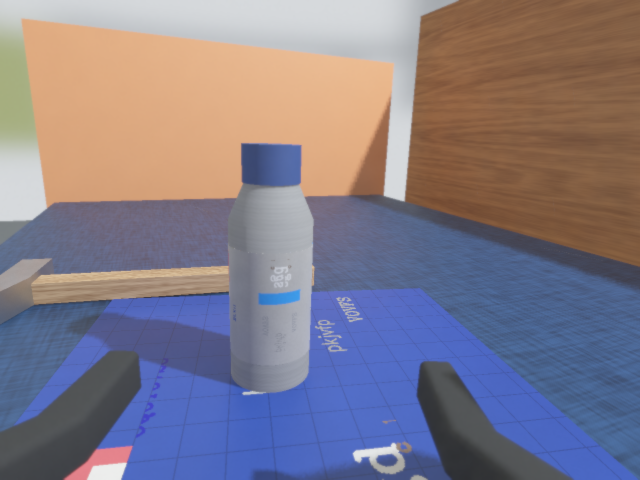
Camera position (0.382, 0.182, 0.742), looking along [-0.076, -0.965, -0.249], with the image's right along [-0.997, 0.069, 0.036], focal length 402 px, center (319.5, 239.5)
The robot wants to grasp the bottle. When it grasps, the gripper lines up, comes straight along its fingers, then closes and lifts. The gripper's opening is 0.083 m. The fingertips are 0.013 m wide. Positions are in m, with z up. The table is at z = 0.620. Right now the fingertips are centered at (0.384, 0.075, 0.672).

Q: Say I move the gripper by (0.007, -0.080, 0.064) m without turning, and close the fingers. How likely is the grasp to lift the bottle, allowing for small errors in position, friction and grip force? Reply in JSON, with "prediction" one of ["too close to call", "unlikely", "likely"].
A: {"prediction": "too close to call"}

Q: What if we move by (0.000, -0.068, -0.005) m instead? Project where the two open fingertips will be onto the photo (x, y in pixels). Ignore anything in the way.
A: (193, 297) and (372, 303)

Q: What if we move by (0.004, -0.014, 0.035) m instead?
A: (134, 244) and (402, 254)
